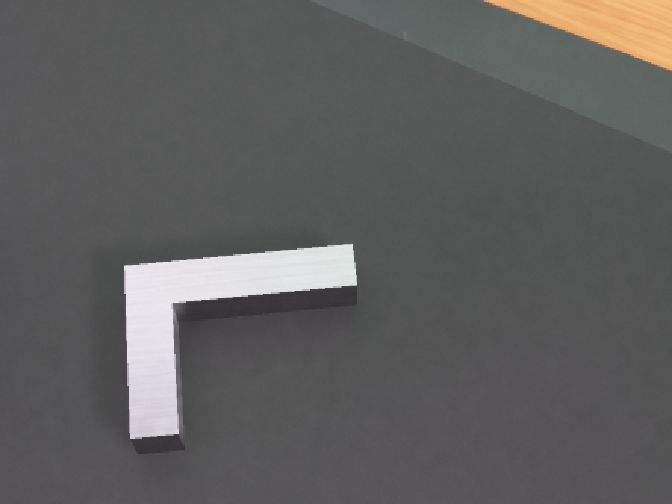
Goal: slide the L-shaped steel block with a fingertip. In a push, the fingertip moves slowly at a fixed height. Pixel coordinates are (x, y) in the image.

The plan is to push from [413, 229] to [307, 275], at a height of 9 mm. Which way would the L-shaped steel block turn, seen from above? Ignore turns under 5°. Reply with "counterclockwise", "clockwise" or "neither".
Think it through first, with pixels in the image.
In the image, it goes mostly left.
The center of mass is at [210, 319].
The push's line passes through the center of mass.
Pushing left, through the center of mass, slides it with almost no turn.
Answer: neither
